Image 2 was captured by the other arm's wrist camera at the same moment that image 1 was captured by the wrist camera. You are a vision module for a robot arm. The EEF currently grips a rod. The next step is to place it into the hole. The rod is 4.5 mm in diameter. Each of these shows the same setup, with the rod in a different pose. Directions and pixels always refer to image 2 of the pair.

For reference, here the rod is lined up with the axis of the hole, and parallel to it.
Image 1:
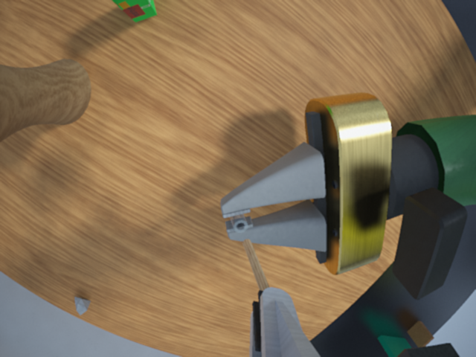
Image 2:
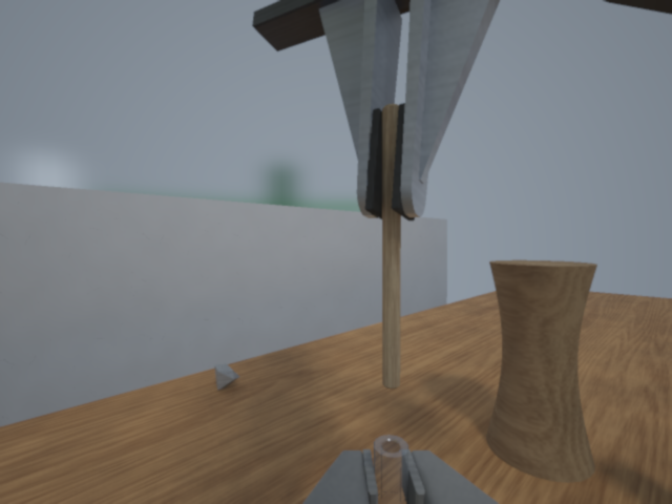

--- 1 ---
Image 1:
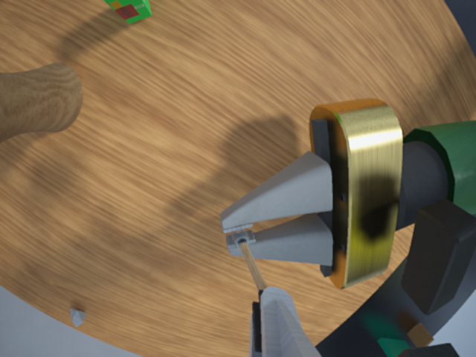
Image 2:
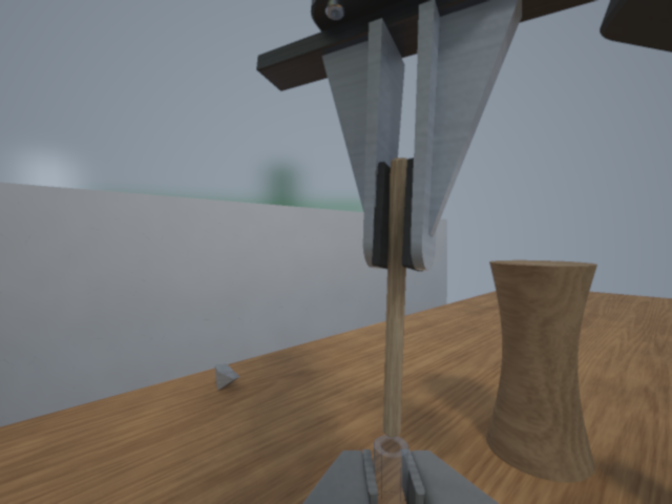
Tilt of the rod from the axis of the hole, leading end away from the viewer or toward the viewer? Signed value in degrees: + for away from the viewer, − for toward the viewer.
1
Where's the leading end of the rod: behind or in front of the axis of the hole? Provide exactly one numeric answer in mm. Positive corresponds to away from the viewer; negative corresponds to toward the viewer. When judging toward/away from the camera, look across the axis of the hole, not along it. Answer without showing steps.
0
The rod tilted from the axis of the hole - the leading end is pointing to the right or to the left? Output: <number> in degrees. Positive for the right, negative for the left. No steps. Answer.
-2

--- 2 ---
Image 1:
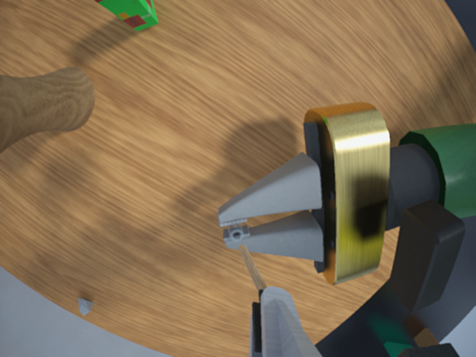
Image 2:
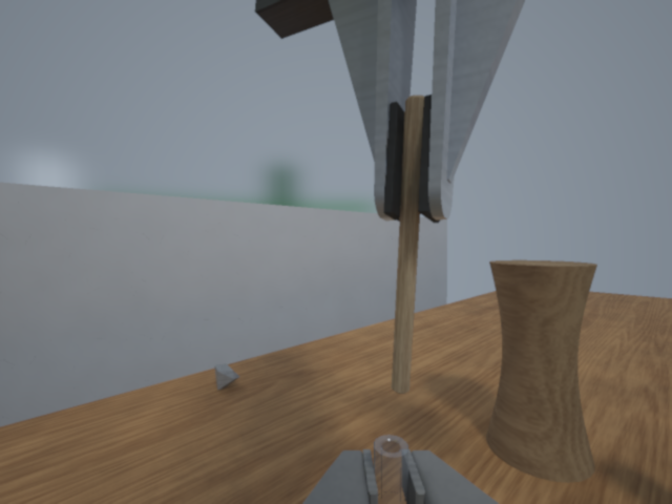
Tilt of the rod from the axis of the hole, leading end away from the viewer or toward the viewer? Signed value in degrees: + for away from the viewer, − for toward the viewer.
5
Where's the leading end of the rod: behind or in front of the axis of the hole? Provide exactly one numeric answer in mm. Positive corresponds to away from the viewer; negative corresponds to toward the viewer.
-1
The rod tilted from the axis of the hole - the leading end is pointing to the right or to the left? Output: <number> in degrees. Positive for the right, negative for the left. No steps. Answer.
-3

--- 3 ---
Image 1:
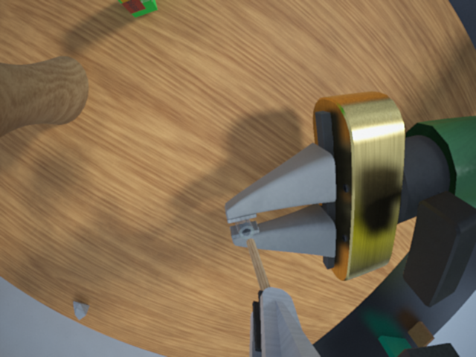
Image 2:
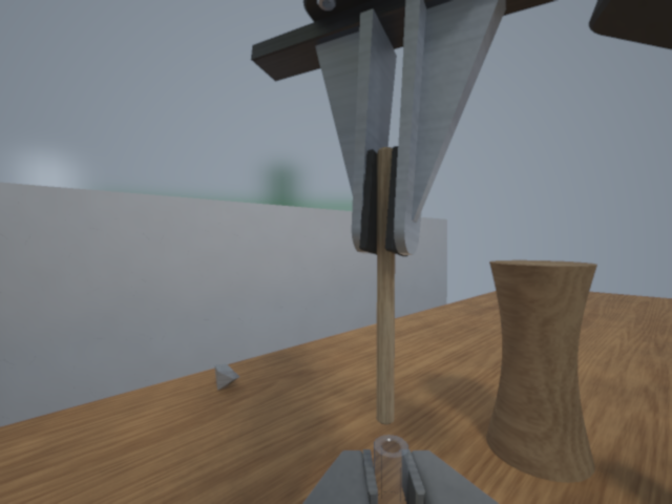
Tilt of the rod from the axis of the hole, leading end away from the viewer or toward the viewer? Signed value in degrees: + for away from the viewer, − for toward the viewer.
-3
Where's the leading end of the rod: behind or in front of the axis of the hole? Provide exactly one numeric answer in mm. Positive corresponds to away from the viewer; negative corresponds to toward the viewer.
0
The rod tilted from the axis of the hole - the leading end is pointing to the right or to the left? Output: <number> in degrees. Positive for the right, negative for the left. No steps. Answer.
0

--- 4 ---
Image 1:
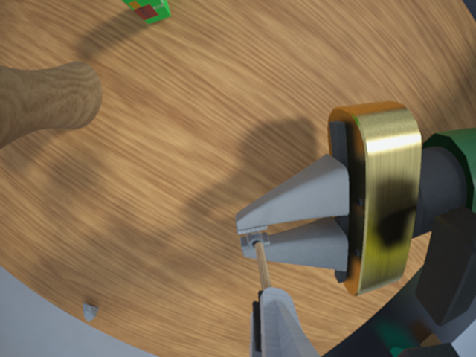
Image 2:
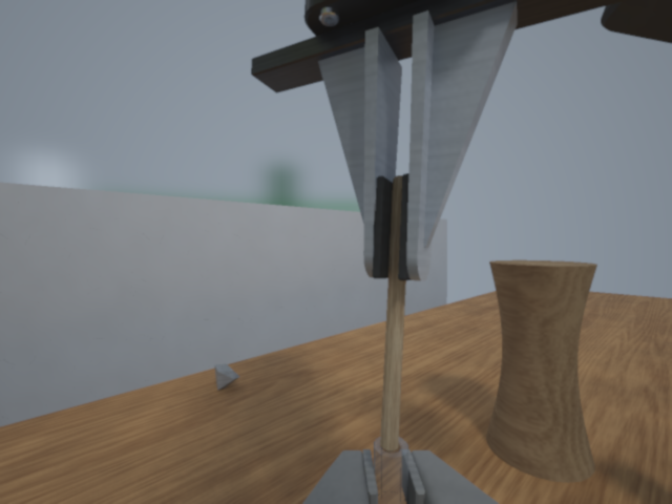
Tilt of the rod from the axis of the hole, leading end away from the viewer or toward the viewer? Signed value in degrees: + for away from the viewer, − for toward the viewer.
-5
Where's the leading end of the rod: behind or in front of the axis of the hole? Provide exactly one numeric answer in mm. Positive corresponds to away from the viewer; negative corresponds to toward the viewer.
-1
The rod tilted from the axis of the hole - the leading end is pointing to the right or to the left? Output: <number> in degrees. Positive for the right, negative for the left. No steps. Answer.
-3
